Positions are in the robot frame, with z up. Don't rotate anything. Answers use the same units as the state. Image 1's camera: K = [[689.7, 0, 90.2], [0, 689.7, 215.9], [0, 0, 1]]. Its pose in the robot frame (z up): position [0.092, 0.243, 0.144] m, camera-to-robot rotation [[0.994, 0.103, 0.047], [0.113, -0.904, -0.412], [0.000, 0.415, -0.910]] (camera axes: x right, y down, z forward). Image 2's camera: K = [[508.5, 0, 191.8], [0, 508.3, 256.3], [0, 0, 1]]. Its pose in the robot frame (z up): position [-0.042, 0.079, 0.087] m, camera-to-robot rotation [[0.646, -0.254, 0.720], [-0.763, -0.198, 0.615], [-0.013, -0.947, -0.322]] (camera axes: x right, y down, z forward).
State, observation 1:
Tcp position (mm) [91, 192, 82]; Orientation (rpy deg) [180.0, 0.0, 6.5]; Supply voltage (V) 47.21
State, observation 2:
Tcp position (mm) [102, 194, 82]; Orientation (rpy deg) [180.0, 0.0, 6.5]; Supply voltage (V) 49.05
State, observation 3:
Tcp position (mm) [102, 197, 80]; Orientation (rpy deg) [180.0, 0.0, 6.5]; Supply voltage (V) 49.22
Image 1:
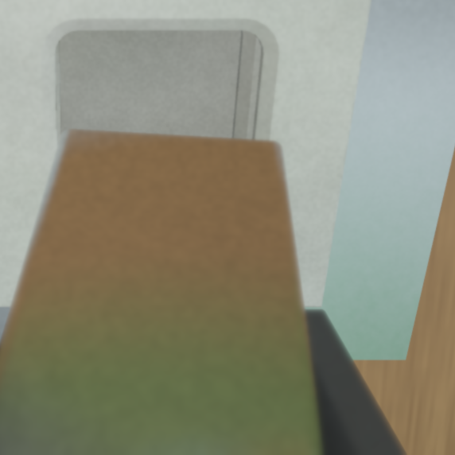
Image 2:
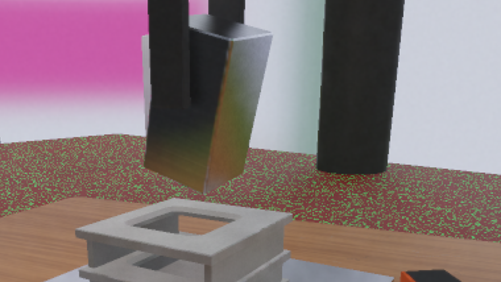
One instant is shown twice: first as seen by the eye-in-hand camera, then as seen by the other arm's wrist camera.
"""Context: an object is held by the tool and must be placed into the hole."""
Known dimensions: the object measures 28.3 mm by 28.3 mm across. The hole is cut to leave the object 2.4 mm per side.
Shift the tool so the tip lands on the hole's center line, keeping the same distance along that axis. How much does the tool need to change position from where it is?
[0, 6, 0]
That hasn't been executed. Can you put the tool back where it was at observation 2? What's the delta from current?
[0, -3, 2]
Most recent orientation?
[180.0, 0.0, 6.5]
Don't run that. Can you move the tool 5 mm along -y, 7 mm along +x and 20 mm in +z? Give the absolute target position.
[109, 192, 100]
